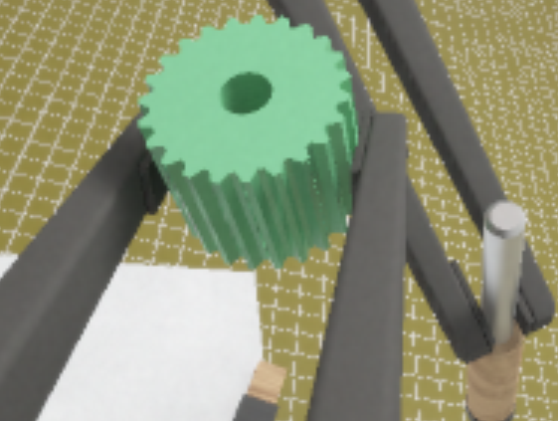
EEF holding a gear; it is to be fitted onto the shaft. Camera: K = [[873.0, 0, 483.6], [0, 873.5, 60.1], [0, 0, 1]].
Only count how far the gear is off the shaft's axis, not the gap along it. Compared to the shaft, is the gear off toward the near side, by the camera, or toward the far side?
Toward the far side, 8 mm.
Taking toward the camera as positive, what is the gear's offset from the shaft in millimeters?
-8 mm
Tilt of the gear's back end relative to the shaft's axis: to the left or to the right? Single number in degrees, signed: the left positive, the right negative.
0
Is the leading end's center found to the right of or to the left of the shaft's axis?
left
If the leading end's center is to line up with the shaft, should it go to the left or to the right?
right
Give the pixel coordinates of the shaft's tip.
(505, 216)
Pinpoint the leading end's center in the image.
(275, 186)
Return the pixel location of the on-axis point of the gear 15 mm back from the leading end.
(255, 124)
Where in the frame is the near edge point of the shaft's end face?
(508, 229)
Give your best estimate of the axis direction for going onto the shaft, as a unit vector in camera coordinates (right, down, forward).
[-0.02, 0.63, 0.78]
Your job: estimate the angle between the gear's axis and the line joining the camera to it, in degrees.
33
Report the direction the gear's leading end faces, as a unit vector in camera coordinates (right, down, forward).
[-0.02, 0.63, 0.78]
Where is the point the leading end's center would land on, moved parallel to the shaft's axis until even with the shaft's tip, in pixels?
(278, 195)
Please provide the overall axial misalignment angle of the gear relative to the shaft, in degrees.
0
